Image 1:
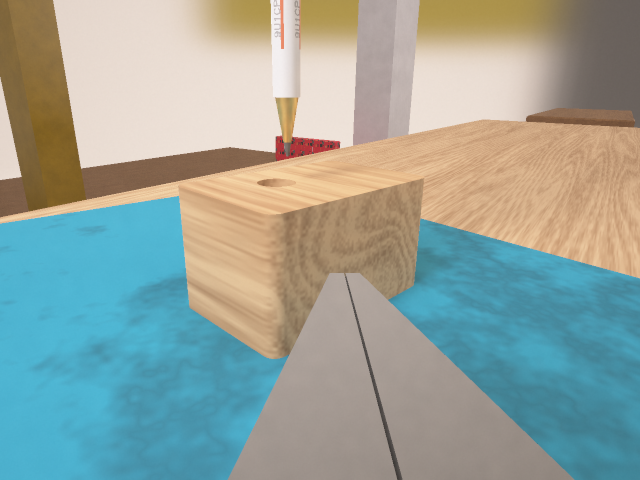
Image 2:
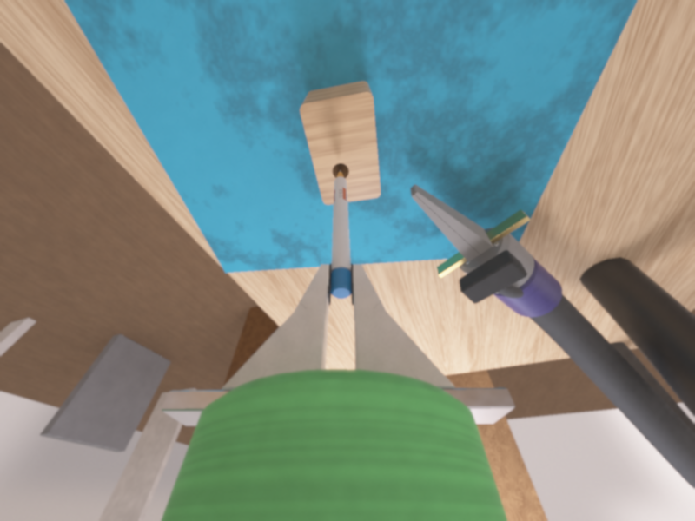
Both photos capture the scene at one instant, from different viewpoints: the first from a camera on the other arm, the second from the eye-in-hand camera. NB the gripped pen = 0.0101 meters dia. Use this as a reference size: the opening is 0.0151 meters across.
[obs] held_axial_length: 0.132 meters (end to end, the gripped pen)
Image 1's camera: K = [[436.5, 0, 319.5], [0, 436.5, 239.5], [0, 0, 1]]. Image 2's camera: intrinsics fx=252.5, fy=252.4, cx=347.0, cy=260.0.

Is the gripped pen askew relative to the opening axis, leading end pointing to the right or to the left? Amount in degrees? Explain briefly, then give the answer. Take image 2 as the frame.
Leading end at (340, 170)
50 mm back along its center line: (340, 201)
If it were straight, that would be at (339, 200)
The difference has a component of 1.4 px to the right
At about 1.41 px/mm, that's 1.4 / 1.41 = 1.0 mm
Its back end leans asin(1.0 / 50) = 1° that way, so its leading end points to the left
So: 1 degree left

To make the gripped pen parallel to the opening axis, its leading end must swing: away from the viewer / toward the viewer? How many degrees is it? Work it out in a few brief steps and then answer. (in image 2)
Leading end at (340, 170)
50 mm back along its center line: (340, 201)
If it were straight, that would be at (339, 200)
The difference has a component of 1.2 px away from the viewer
At about 1.26 px/mm, that's 1.2 / 1.26 = 1.0 mm
Its back end leans asin(1.0 / 50) = 1° that way, so its leading end points toward the viewer
So: 1 degree away

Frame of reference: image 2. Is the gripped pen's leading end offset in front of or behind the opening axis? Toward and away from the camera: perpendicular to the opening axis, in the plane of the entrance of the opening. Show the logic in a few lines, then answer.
Image 2: leading end at (340, 170), opening at (340, 171)
Image 1: leading end at (287, 156), opening at (276, 182)
Let g be the gap along the axis, d the offset away from image 2's camera, and s the offset to the right in image 2
s ≈ -0.4 mm
In image 2 it looks -0.8 mm out along the axis: 0.4 g + 0.92 d = -0.8
In image 1 it looks 10.1 mm out along the axis: 0.98 g - 0.1 d - 0.18 s = 10.1
Solving: g = 9.7 mm, d = -5.1 mm
So: In front

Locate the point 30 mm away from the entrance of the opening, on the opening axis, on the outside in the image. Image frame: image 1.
(275, 101)

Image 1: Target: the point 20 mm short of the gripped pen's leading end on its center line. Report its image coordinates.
(286, 102)

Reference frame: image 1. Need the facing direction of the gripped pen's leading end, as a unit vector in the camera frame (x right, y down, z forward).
[-0.01, 0.93, 0.36]

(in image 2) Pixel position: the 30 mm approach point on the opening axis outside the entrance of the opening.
(340, 187)

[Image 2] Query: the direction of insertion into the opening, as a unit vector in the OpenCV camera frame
[0.00, -0.68, 0.73]

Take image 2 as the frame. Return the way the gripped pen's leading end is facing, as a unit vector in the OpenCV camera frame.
[-0.02, -0.70, 0.72]

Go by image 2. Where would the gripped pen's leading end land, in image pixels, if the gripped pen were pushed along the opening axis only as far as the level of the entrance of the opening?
(340, 165)

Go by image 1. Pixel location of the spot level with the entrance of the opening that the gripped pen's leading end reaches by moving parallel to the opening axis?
(287, 181)
